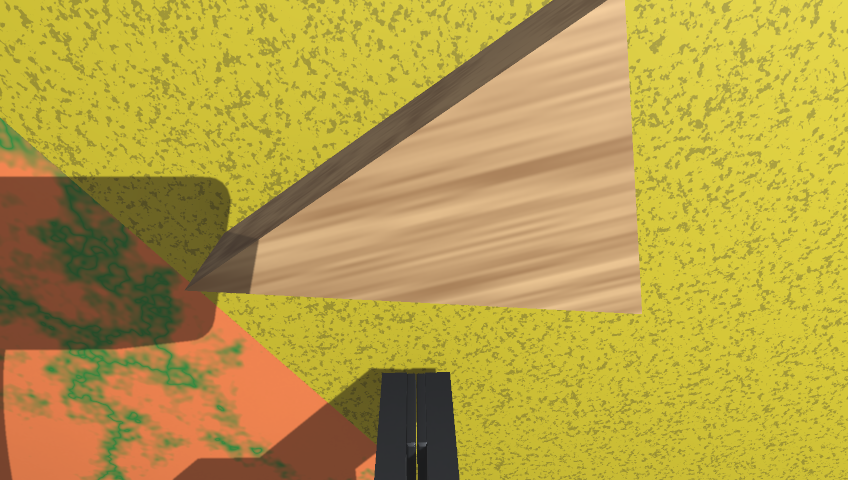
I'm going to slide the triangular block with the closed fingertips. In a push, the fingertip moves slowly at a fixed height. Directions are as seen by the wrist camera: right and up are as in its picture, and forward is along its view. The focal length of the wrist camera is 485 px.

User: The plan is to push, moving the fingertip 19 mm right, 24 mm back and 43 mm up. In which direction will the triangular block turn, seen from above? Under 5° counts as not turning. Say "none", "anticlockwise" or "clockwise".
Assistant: anticlockwise
